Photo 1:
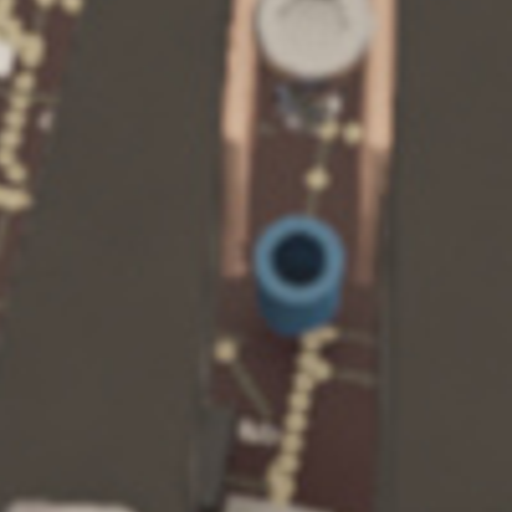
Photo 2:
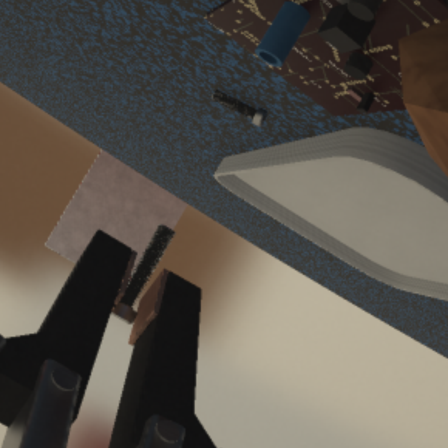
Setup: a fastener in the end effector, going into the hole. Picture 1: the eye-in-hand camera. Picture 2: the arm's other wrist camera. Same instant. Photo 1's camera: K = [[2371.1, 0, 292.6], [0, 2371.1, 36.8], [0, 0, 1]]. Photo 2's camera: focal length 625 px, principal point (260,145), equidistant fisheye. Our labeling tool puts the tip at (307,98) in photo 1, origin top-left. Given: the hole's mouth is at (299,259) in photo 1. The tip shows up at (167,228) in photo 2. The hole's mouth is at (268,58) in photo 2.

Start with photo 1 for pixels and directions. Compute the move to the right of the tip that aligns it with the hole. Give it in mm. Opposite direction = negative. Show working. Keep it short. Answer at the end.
Tip at (307,98), hole at (299,259)
Gap along the axis ≈ 50.8 mm
Pushed straight in, it lands at (299,259)
Its miss has a component of 0.0 px to the left
Scale that way ≈ 10.82 px/mm
Offset = 0.0 / 10.82 = 0.0 mm
=> 0.0
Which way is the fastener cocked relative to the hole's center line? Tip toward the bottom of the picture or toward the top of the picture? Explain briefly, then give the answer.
Tip at (307,98)
20 mm back along its center line: (312,38)
If it were straight, that would be at (312,7)
The difference has a component of 30.1 px toward the bottom of the picture
At about 14.79 px/mm, that's 30.1 / 14.79 = 2.0 mm
Its back end leans asin(2.0 / 20) = 6° that way, so its tip points toward the top of the picture
=> Up
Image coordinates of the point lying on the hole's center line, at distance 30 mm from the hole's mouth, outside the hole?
(303,174)
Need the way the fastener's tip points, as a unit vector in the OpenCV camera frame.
[-0.01, 0.22, 0.98]
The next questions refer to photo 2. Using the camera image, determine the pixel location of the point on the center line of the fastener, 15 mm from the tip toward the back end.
(137,282)
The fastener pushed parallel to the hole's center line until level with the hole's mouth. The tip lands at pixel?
(268,58)
